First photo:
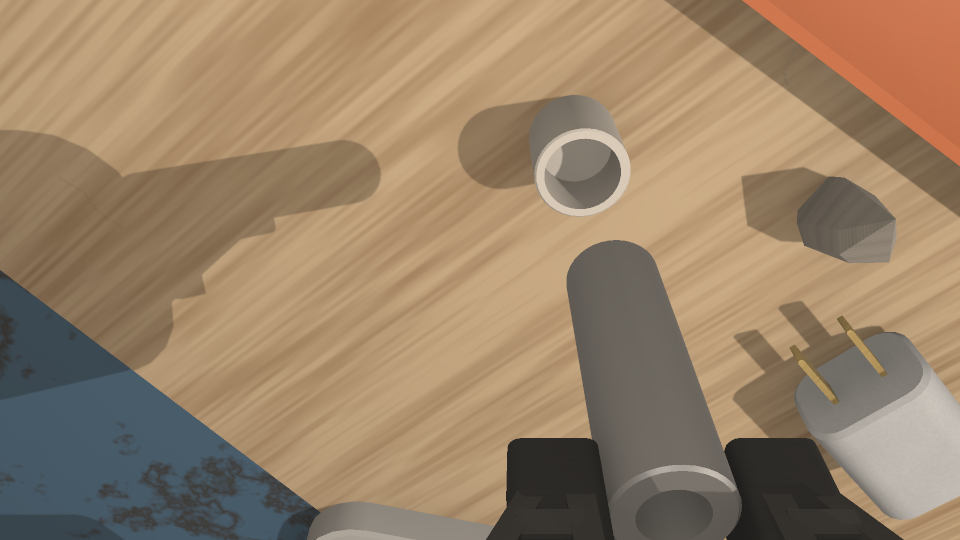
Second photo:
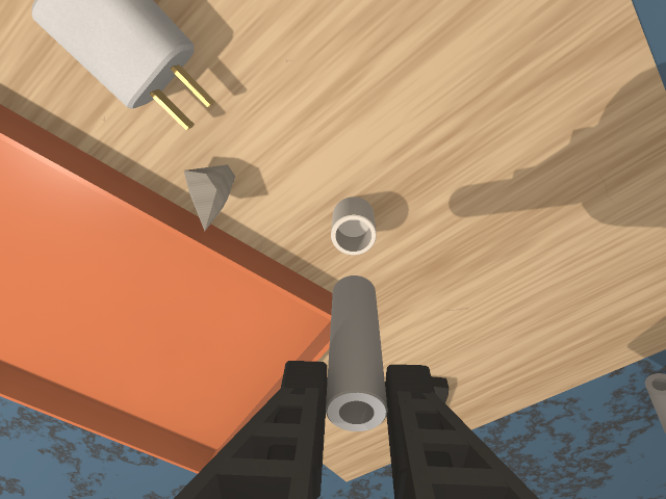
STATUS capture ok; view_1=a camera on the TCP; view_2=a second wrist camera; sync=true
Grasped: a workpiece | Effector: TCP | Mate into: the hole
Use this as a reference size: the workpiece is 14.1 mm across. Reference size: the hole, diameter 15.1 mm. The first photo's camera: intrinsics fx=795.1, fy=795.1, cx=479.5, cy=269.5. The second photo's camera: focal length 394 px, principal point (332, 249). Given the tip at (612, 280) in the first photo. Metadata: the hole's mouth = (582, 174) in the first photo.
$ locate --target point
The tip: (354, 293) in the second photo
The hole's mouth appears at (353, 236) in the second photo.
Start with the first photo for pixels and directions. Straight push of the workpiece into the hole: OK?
Yes. It's lined up and straight, so guide it straight in.
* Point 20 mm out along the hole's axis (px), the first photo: (595, 222)
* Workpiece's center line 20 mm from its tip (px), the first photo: (633, 360)
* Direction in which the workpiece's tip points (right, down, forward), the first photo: [0.00, -0.52, 0.85]
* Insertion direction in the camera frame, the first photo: [0.00, -0.52, 0.86]
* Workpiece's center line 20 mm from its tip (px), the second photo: (354, 334)
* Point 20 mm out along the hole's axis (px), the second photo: (353, 260)
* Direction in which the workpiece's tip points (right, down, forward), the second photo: [0.03, -0.49, 0.87]
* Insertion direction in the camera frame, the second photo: [0.04, -0.49, 0.87]
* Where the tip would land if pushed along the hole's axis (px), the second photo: (353, 236)
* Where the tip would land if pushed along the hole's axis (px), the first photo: (582, 172)
